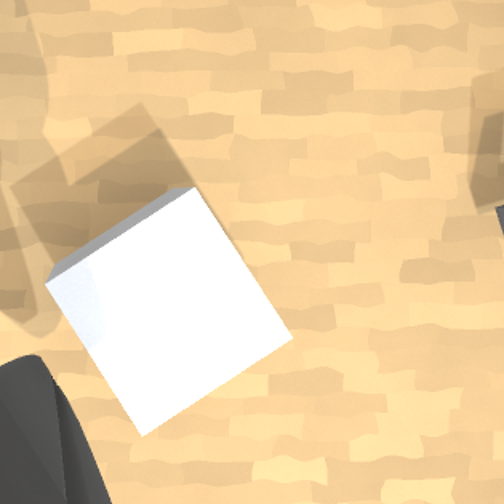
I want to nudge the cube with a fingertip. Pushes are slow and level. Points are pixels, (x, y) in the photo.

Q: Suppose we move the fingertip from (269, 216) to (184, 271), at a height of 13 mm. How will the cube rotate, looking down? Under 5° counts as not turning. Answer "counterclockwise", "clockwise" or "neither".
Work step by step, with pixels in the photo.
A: In the photo, it goes mostly left.
The center of mass is at (159, 296). Projected to the push's height, it's at (154, 290).
The push's line passes through the center of mass.
Pushing left, through the center of mass, slides it with almost no turn.
Answer: neither
